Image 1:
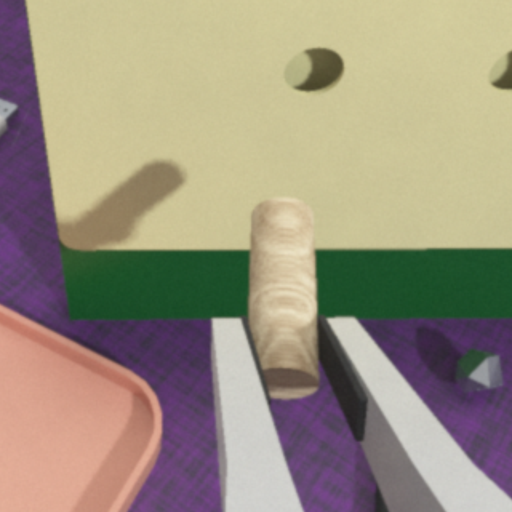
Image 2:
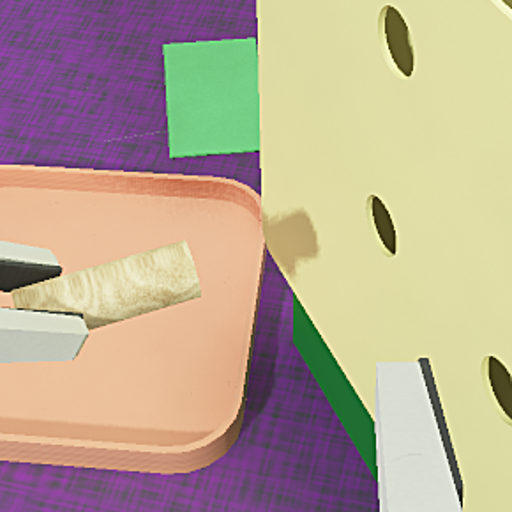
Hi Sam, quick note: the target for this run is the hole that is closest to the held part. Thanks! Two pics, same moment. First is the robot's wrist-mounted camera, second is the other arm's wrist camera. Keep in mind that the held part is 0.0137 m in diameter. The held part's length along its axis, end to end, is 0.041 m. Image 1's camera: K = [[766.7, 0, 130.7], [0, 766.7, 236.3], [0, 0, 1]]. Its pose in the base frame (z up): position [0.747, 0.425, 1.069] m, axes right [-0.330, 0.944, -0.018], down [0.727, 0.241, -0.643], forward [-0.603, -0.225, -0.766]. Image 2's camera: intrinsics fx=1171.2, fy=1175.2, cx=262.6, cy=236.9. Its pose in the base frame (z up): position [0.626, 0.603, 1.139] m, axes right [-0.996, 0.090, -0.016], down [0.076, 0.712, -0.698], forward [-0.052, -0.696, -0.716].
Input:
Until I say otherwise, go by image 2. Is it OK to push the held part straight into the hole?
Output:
No. Swing the held part's tail end 7° towards the camera, pivoting on its tip. Move the held part 5 mm down in the image and 13 mm towards the camera. Then slide it straight in.
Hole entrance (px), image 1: (313, 72)
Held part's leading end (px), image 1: (282, 216)
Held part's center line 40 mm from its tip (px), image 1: (282, 379)
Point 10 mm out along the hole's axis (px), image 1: (319, 98)
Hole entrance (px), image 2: (381, 226)
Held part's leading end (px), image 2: (192, 268)
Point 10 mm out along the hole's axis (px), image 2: (342, 239)
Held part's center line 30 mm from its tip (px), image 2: (66, 305)
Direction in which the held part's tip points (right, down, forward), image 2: [0.95, -0.28, 0.15]
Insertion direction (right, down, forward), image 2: [0.91, -0.30, 0.27]
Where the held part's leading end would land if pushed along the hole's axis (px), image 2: (355, 214)
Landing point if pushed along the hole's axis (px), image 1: (262, 94)
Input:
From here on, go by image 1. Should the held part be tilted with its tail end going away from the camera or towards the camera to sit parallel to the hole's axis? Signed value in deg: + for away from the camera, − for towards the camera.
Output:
-2
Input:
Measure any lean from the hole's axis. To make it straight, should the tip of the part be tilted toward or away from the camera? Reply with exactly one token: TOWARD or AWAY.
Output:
AWAY
